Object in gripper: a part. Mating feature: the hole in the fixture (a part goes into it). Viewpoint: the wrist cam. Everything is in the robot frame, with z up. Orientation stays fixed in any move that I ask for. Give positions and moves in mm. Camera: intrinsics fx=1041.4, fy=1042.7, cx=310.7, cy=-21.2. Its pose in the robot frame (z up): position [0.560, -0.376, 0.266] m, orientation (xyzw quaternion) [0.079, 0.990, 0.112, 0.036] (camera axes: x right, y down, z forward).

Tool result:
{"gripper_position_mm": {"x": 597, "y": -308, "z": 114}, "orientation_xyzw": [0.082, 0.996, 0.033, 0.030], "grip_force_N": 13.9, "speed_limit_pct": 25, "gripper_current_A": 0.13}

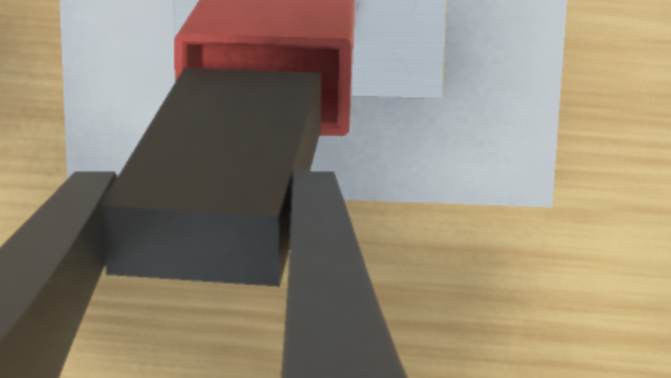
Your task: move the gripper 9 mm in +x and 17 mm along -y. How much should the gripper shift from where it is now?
{"x": 9, "y": -17, "z": 0}
